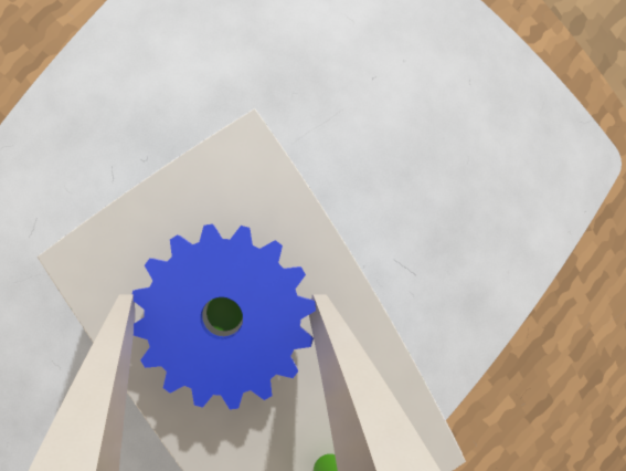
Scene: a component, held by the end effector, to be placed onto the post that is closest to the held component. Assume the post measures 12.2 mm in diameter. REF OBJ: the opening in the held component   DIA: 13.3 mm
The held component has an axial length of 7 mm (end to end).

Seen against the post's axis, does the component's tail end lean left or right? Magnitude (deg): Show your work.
Leading end at (222, 315)
10 mm back along its center line: (221, 319)
If it were straight, that would be at (223, 319)
The difference has a component of 2.0 px left
At about 3.3 px/mm, that's 2.0 / 3.3 = 0.6 mm
Its tail end leans asin(0.6 / 10) = 3° that way, so its leading end points right
Answer: Left, 3°
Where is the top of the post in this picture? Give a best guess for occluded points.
(224, 312)
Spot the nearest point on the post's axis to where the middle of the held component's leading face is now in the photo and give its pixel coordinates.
(225, 314)
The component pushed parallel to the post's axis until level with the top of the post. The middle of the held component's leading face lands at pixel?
(222, 314)
